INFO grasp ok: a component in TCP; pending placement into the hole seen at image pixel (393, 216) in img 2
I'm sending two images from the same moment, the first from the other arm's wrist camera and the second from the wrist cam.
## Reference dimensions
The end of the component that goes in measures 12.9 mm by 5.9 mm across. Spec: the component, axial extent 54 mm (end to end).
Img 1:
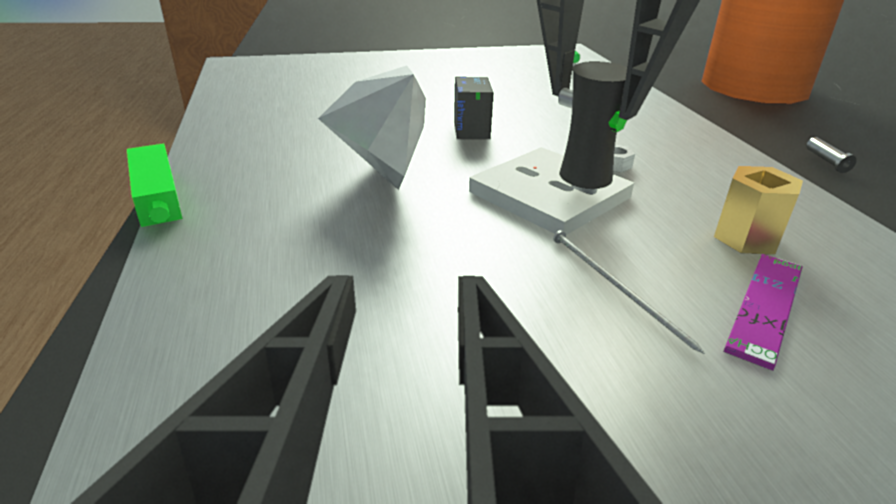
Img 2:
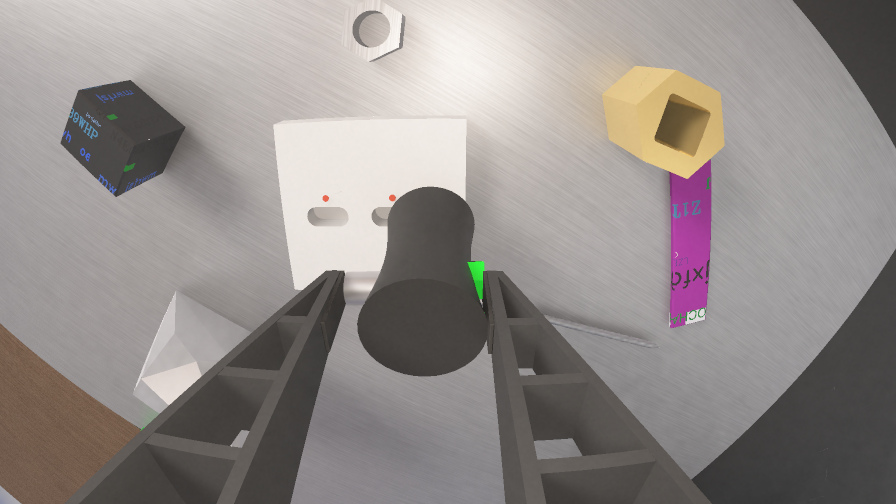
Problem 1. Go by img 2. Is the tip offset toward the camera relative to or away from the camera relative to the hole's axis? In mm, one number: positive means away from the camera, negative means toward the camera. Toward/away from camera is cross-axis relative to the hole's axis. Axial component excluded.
-4.5
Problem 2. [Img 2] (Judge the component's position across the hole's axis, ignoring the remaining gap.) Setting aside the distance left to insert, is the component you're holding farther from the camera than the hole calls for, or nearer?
Nearer
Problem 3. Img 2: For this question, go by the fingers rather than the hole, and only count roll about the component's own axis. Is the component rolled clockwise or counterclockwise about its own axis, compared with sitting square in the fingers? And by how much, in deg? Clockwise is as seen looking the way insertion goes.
2° counterclockwise
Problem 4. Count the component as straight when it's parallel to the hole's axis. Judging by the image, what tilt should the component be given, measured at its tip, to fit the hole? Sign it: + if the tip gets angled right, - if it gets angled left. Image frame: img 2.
2°
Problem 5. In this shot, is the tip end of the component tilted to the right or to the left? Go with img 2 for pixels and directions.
It's tilted to the left.
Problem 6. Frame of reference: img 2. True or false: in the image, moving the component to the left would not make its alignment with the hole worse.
True
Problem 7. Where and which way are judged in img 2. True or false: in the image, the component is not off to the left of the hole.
True
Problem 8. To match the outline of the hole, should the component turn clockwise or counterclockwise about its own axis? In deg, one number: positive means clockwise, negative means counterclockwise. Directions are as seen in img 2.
2
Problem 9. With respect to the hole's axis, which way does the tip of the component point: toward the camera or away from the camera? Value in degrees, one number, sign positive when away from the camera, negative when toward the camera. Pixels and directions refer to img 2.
-2
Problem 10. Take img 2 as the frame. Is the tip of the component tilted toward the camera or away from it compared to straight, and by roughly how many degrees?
Toward the camera, 2°
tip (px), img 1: (583, 189)
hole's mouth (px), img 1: (560, 185)
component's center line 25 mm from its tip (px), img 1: (591, 138)
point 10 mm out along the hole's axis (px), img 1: (563, 166)
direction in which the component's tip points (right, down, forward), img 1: [0.00, 0.81, 0.59]
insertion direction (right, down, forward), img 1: [-0.02, 0.84, 0.55]
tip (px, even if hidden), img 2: (431, 216)
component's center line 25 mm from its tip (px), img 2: (428, 256)
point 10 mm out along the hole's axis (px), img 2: (388, 229)
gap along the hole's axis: 2.4 mm
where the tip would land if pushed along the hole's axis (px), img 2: (432, 213)
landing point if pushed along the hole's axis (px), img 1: (582, 193)
